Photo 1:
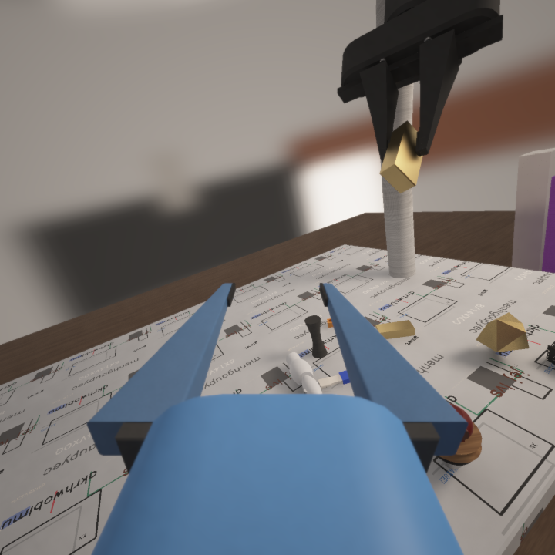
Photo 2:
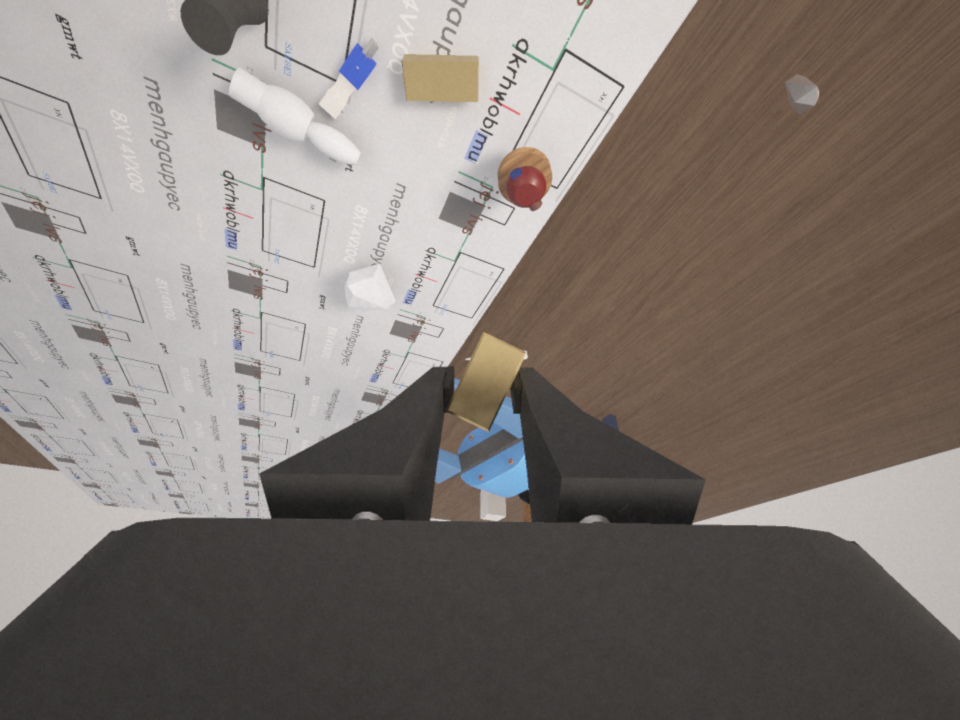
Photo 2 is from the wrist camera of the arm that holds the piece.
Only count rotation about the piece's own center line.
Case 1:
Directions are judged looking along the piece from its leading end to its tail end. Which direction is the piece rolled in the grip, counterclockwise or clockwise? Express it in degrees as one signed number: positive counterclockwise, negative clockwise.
25.0
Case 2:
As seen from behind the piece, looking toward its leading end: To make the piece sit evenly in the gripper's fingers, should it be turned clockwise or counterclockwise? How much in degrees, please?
25.0° counterclockwise
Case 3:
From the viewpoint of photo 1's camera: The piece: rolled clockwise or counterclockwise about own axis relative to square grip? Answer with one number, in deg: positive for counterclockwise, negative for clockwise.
25.0
